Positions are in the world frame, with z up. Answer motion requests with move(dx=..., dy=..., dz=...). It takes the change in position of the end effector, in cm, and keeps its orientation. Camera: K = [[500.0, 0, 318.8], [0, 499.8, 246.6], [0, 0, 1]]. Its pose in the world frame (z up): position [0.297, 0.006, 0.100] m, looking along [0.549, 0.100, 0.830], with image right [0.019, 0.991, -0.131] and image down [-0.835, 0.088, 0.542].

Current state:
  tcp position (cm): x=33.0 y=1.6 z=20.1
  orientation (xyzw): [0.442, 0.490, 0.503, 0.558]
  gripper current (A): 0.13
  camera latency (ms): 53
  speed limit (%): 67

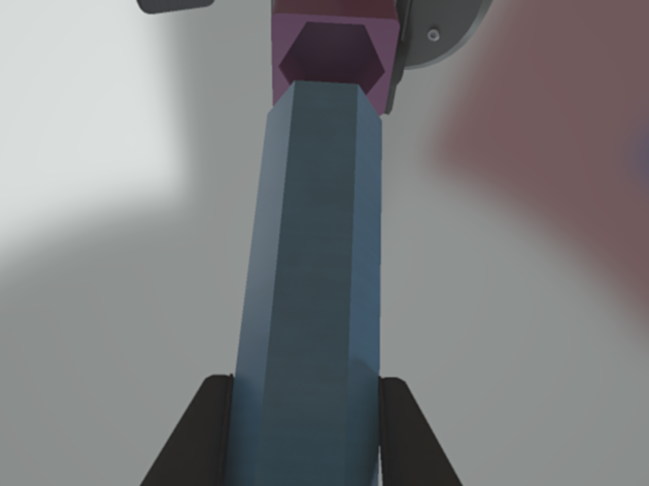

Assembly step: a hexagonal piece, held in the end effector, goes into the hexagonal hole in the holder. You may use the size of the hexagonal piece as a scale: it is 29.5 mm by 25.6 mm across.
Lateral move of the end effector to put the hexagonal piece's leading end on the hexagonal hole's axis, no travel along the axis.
move(dx=-0.1, dy=0.3, dz=0.5)

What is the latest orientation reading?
[0.442, 0.490, 0.503, 0.558]

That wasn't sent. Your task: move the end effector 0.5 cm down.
move(dx=0.0, dy=0.0, dz=-0.5)
